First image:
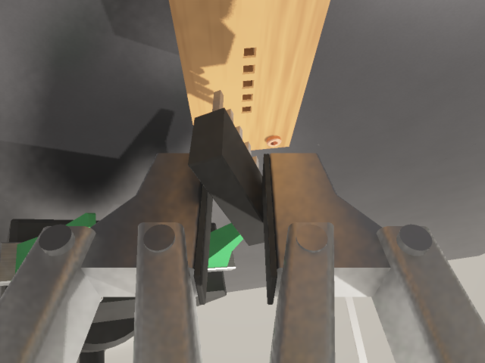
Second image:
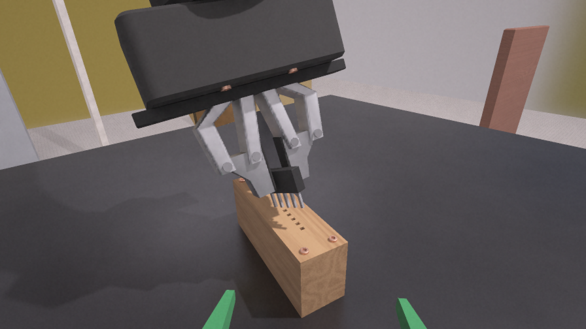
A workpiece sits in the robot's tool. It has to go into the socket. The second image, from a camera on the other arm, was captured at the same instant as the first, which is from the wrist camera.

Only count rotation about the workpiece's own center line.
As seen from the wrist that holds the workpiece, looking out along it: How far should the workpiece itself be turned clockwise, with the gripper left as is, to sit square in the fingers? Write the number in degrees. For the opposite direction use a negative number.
23
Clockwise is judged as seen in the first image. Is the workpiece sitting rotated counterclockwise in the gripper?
yes
